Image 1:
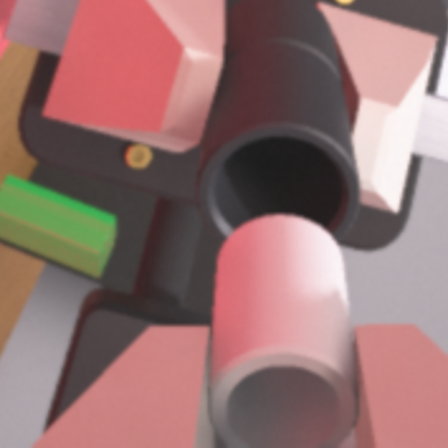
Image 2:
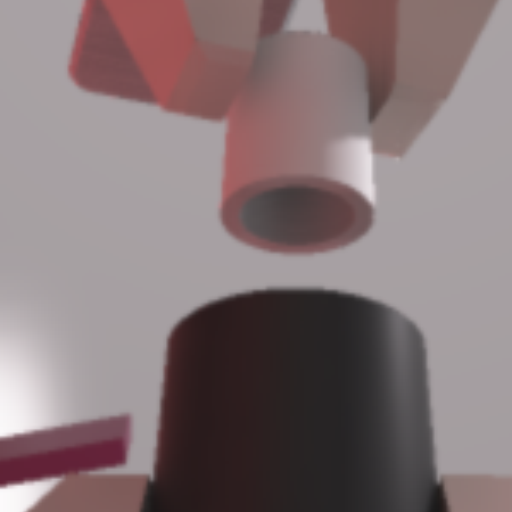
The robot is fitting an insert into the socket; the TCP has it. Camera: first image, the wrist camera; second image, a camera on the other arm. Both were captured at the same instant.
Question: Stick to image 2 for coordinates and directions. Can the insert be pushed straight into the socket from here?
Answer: Yes. It's lined up and straight, so guide it straight in.
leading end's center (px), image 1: [280, 268]
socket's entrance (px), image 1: [278, 196]
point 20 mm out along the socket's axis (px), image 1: [281, 335]
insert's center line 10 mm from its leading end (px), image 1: [282, 348]
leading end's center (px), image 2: [297, 216]
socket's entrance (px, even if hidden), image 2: [296, 345]
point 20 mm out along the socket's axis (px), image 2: [298, 135]
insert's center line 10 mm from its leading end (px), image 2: [298, 123]
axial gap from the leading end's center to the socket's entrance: 11 mm
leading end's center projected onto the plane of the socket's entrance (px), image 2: [296, 345]
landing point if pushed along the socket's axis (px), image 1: [278, 196]
